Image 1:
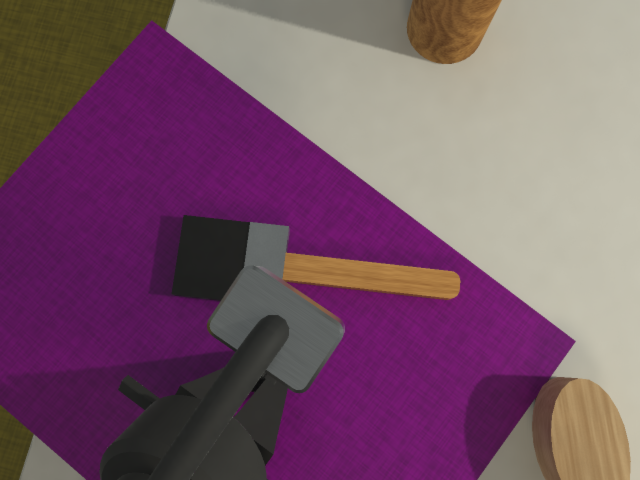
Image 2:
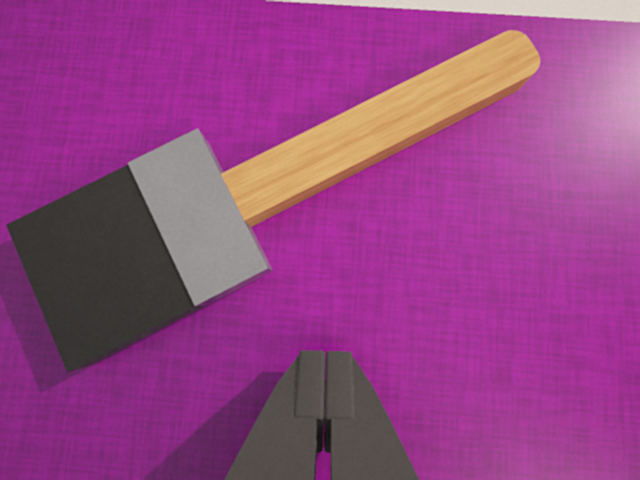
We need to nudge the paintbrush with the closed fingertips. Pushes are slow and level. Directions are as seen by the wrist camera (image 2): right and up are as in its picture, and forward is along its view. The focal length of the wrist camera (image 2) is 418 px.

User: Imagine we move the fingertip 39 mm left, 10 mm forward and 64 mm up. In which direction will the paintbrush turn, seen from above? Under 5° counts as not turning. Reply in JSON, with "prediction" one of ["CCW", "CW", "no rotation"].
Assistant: {"prediction": "CW"}

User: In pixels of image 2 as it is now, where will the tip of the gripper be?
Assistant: [211, 175]

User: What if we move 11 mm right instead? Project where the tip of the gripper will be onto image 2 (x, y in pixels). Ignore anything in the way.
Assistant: [357, 368]
